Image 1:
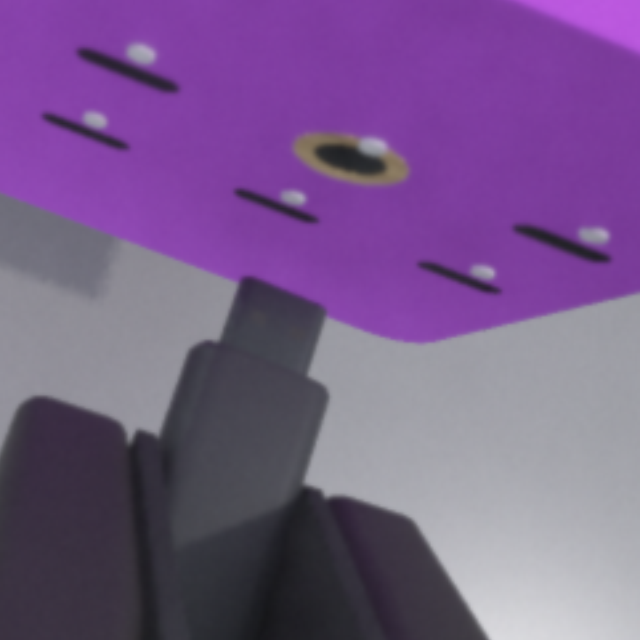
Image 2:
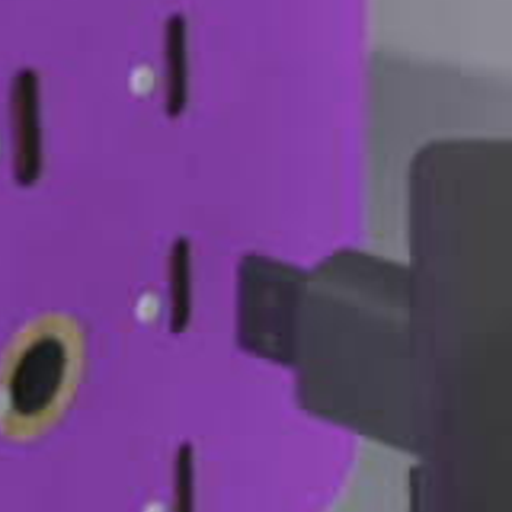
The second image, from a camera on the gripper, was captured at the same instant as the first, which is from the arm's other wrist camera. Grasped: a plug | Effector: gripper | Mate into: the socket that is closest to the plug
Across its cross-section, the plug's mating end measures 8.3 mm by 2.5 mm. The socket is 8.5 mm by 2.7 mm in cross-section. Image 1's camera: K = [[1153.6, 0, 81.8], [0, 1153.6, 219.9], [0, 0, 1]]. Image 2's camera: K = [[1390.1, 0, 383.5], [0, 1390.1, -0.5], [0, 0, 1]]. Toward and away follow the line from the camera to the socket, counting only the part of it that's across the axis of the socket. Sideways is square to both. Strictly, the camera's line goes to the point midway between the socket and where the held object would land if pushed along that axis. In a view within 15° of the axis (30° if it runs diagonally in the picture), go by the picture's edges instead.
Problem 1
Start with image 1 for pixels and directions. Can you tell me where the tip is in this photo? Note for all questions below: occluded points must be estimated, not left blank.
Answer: (284, 292)
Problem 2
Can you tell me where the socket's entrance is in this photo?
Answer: (276, 206)
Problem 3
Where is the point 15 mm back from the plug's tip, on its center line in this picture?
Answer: (231, 455)
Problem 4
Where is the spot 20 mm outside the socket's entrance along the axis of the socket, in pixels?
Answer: (214, 414)
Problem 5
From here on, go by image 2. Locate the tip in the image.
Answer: (243, 300)
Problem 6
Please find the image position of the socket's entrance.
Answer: (179, 286)
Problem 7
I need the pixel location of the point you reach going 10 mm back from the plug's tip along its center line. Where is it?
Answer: (355, 340)
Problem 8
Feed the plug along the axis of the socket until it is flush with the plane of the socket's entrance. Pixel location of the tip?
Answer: (159, 273)
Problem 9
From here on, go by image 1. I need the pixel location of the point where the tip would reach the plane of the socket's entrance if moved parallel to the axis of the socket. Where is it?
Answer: (308, 208)
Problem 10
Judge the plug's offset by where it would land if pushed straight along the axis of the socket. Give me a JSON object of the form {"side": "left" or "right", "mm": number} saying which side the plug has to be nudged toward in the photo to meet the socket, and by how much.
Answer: {"side": "left", "mm": 2.9}
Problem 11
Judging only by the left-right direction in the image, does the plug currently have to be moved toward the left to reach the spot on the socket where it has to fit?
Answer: Yes
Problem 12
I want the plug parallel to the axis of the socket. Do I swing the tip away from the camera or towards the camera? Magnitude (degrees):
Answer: 0.5° towards
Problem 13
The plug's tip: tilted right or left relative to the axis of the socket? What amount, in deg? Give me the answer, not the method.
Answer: 2.1° right
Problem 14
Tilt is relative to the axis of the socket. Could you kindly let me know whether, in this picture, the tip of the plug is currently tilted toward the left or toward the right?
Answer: The tip is tilted toward the right.
